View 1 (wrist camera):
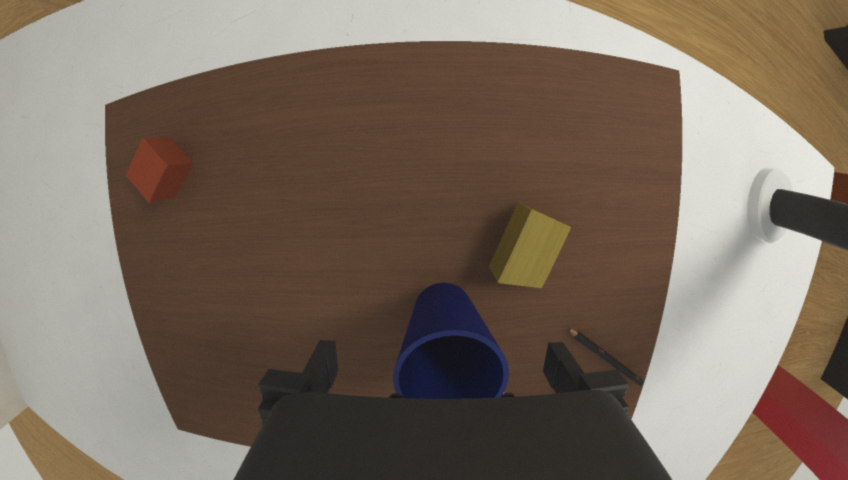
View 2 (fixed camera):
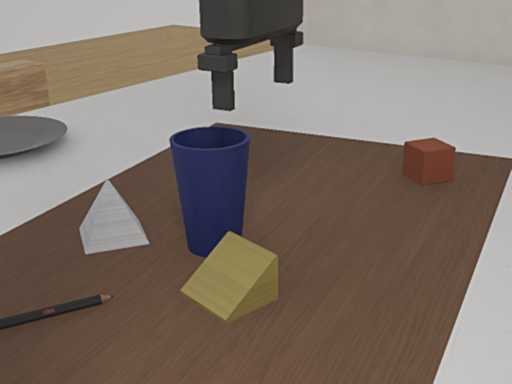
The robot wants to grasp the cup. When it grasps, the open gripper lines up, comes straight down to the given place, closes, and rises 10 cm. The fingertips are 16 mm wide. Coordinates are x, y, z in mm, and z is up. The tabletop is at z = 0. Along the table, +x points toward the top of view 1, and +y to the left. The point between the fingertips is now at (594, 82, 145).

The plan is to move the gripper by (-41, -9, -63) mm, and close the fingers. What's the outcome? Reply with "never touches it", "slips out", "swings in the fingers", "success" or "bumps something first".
success
